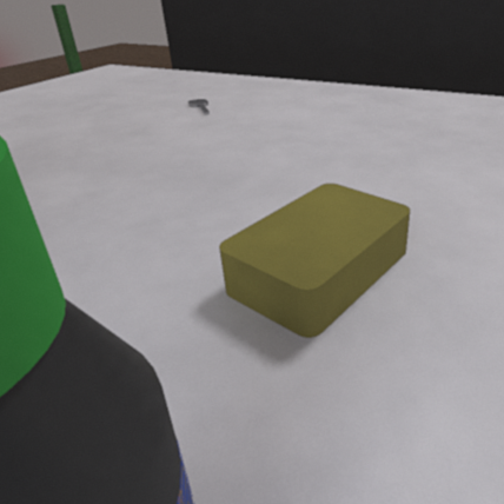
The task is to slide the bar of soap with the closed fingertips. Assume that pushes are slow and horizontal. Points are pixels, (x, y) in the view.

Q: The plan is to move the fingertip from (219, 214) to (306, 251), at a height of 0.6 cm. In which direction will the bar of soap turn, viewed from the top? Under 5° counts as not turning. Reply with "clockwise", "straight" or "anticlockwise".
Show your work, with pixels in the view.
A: In the view, it goes mostly right.
The center of mass is at (321, 248). Projected to the push's height, it's at (321, 259).
The push's line passes through the center of mass.
Pushing right, through the center of mass, slides it with almost no turn.
Answer: straight
